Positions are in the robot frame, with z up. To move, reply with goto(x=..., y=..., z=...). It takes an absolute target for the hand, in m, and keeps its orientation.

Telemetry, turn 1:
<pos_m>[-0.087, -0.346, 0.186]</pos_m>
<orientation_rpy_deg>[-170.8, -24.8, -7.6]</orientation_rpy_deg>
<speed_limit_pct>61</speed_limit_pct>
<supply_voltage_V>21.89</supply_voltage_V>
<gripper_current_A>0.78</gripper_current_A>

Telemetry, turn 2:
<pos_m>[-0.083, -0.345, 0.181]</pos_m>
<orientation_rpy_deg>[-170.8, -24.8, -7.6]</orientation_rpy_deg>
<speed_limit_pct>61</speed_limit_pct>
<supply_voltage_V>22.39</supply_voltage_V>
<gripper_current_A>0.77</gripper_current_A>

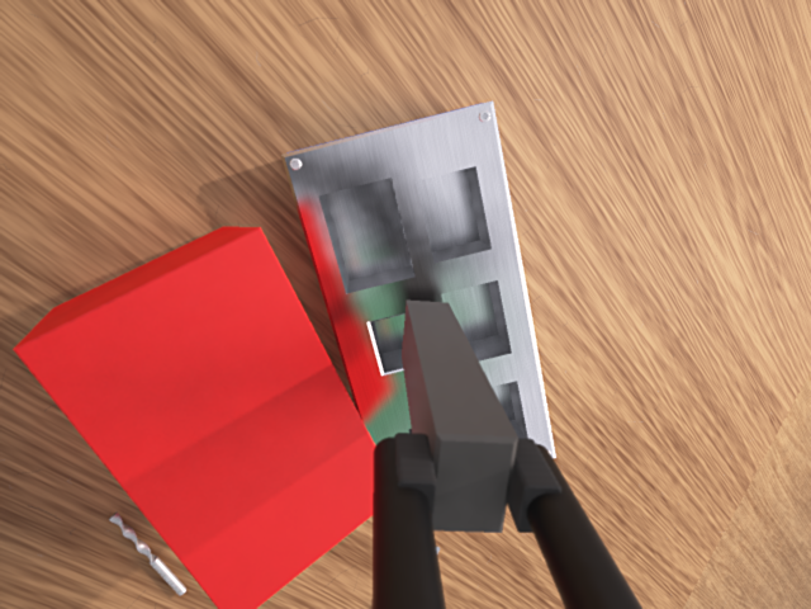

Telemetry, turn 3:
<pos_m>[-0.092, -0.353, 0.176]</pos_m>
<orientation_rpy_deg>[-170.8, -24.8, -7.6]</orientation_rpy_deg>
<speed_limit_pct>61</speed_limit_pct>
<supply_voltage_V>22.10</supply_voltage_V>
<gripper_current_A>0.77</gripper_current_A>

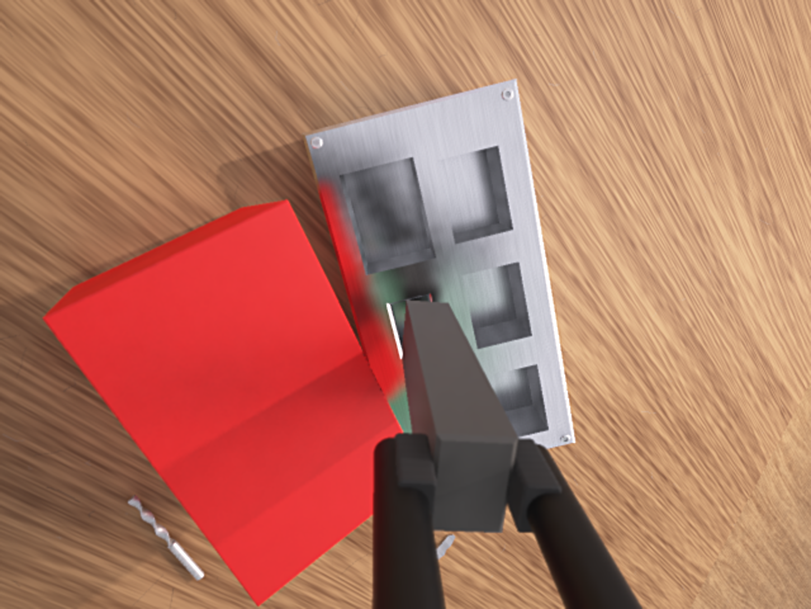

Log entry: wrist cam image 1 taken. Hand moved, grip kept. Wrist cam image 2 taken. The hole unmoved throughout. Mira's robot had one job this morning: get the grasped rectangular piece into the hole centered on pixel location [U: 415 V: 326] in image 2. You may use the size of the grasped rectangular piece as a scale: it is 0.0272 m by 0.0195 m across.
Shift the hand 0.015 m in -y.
goto(x=-0.092, y=-0.368, z=0.176)

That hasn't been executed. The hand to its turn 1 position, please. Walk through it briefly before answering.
Now at [-0.092, -0.353, 0.176]
Move by [0.005, 0.007, 0.010]
x: -0.092 + 0.005 = -0.087
y: -0.353 + 0.007 = -0.346
z: 0.176 + 0.010 = 0.186
So: goto(x=-0.087, y=-0.346, z=0.186)
